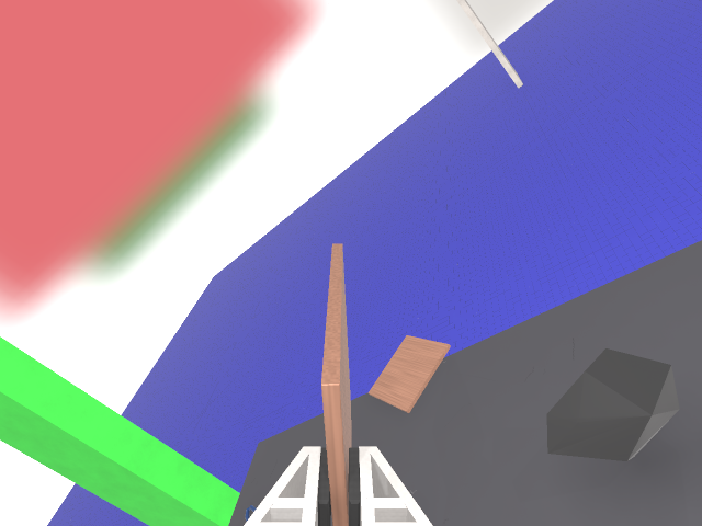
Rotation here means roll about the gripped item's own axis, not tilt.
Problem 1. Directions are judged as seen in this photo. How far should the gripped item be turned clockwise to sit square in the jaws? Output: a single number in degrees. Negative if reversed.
3
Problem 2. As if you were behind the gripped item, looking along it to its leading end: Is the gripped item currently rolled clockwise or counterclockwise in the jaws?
counterclockwise
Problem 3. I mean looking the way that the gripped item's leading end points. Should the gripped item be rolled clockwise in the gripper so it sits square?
yes
